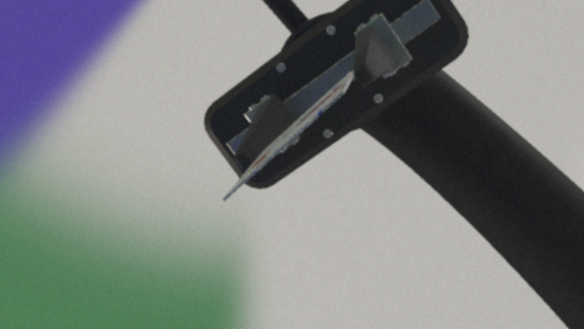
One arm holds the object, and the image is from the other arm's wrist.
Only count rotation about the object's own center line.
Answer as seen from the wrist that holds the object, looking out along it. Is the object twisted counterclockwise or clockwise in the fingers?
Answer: clockwise

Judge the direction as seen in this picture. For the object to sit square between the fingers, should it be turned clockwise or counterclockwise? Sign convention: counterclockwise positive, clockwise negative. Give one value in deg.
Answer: -6.6

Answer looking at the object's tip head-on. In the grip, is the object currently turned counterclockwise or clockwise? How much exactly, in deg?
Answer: counterclockwise, 6.6°
